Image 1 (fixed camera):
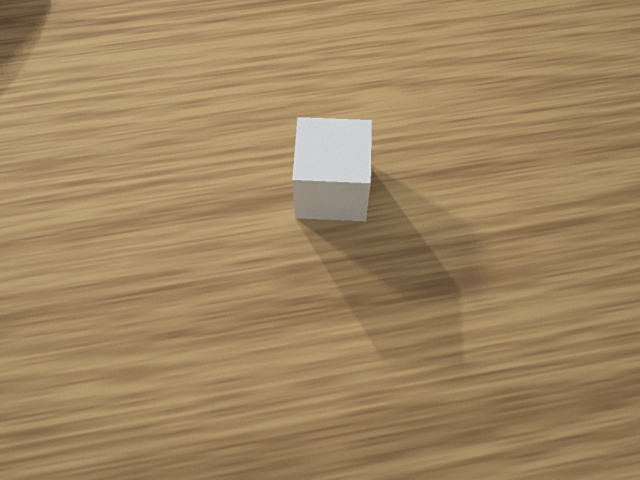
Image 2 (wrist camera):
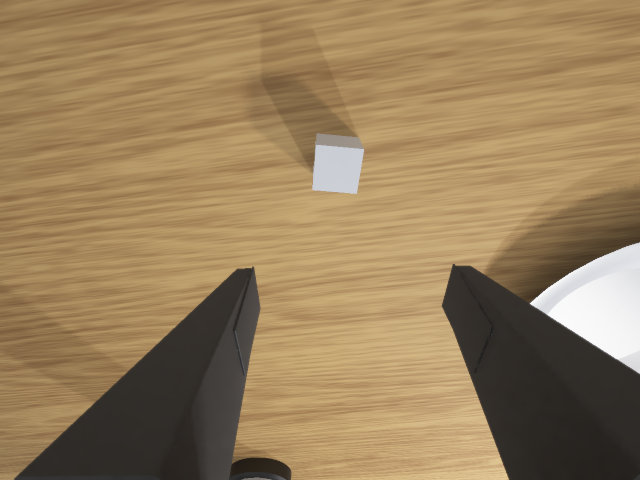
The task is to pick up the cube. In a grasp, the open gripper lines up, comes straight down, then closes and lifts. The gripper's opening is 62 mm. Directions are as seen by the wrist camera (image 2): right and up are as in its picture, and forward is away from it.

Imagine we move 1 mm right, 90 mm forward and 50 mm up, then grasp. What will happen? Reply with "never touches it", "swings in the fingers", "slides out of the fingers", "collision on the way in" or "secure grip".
secure grip

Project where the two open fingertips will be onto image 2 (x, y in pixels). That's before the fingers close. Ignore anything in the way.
(288, 185) and (388, 184)

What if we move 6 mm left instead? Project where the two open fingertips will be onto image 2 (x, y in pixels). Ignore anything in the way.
(240, 288) and (429, 285)

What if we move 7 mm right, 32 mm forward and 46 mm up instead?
(289, 169) and (432, 167)

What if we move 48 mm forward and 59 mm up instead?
(277, 150) and (405, 149)

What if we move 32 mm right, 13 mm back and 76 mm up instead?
(361, 29) and (579, 26)

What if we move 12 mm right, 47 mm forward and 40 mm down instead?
(301, 355) and (430, 353)

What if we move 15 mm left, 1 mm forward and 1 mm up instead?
(211, 285) and (399, 282)

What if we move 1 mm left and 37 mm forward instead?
(271, 275) and (409, 273)

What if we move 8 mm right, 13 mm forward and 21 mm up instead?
(287, 227) and (455, 224)
